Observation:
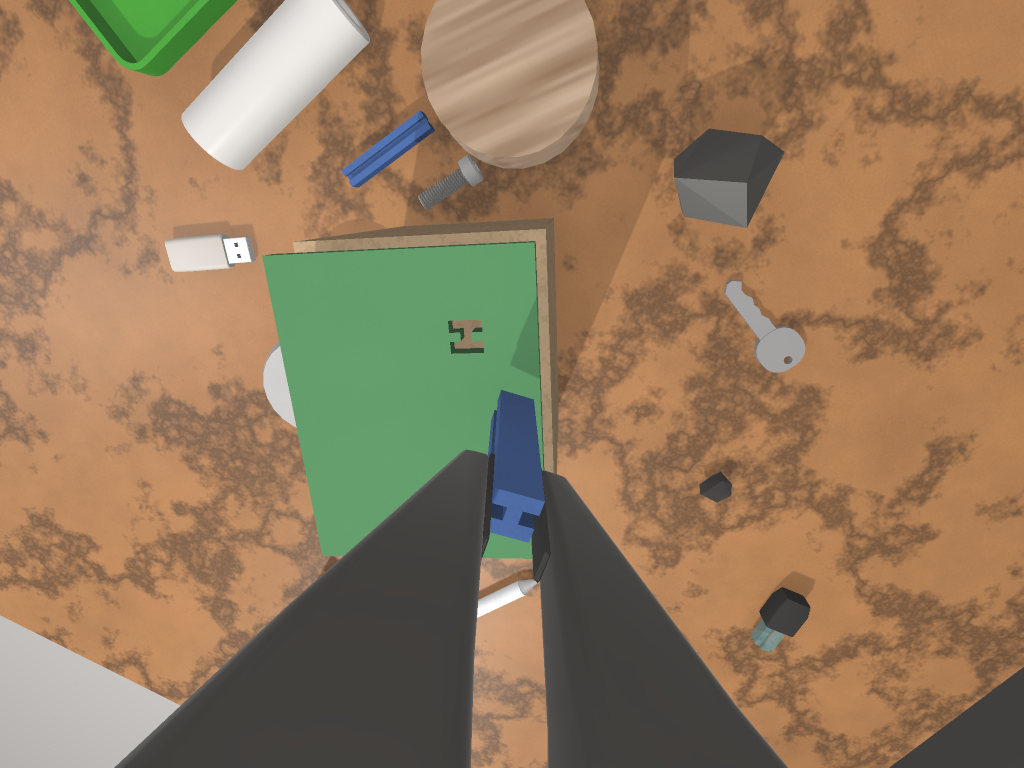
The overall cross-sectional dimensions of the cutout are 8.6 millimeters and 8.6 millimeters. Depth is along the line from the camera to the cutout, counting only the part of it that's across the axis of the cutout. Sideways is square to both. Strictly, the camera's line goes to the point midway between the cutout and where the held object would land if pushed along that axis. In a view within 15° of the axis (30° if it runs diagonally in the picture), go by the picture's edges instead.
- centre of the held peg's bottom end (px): (512, 409)
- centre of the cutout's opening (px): (466, 336)
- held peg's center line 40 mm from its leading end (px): (512, 499)
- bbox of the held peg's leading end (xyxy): [492, 389, 532, 429]
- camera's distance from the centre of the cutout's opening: 13.3 cm
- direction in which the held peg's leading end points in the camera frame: [0.00, -0.34, 0.94]
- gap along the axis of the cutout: 9 mm
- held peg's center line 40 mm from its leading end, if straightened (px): (490, 496)
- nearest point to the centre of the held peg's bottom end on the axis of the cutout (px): (459, 346)
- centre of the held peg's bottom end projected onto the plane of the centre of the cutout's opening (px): (515, 396)
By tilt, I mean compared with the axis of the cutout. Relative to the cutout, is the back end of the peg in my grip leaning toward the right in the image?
Yes
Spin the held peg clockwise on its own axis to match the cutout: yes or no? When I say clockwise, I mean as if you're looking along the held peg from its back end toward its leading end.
no
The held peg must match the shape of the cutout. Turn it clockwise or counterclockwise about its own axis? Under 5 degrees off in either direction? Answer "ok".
counterclockwise
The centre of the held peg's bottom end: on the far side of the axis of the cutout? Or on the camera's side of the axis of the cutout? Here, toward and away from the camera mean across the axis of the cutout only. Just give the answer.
far side
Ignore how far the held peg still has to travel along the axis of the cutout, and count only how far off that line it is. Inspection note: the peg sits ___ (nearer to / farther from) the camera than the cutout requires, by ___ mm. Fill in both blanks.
Farther from, 9 mm
